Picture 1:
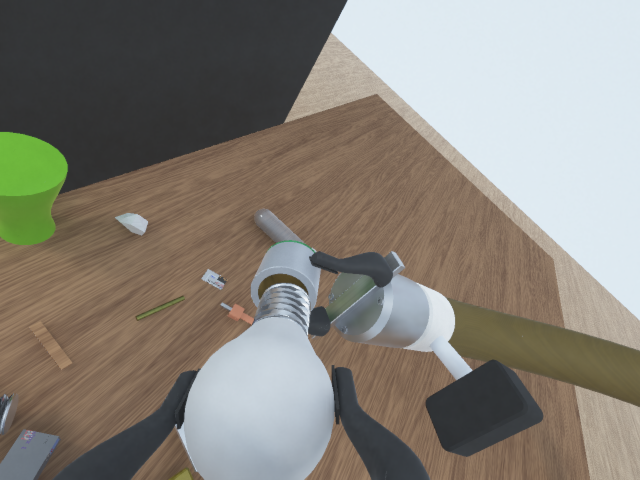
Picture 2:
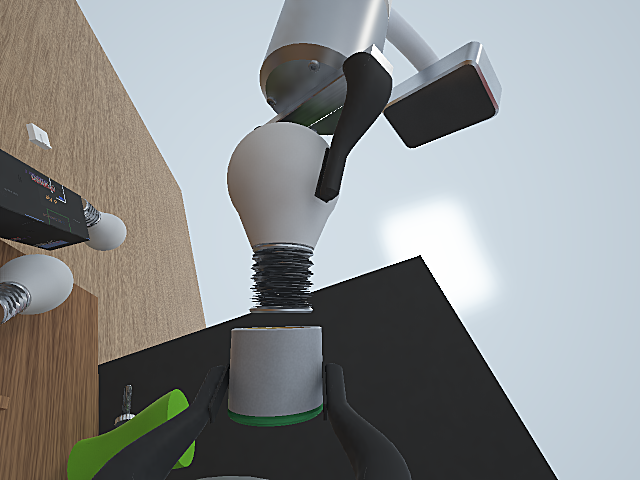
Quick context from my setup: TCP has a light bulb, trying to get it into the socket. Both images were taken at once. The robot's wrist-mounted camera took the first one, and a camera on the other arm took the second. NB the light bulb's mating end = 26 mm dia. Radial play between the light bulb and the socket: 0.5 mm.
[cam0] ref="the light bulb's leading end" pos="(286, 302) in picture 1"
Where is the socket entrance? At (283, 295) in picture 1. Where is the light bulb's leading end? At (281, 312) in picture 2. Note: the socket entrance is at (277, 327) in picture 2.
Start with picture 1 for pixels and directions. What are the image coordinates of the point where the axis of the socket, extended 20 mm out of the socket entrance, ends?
(275, 321)

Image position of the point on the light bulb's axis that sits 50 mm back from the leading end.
(266, 390)

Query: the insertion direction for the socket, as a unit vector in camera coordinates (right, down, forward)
[0.08, -0.45, 0.89]

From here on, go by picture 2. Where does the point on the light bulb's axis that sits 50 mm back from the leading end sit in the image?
(284, 194)

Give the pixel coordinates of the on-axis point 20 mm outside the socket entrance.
(278, 277)

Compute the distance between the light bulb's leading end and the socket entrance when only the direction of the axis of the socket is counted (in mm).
6 mm

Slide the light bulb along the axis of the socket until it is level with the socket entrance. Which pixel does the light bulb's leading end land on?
(281, 327)

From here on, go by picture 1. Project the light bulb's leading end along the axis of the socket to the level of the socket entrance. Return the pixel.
(288, 295)

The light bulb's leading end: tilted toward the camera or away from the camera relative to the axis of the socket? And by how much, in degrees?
away, 1 deg

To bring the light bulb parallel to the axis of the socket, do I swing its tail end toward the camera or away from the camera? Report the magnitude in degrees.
away, 1 deg

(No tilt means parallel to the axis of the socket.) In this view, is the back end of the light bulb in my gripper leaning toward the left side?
No

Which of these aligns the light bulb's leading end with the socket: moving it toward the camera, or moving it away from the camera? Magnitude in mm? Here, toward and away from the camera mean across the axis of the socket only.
away, 1 mm

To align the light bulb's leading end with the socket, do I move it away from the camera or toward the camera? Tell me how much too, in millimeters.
away, 1 mm

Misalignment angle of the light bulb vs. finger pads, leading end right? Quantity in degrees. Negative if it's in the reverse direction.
5
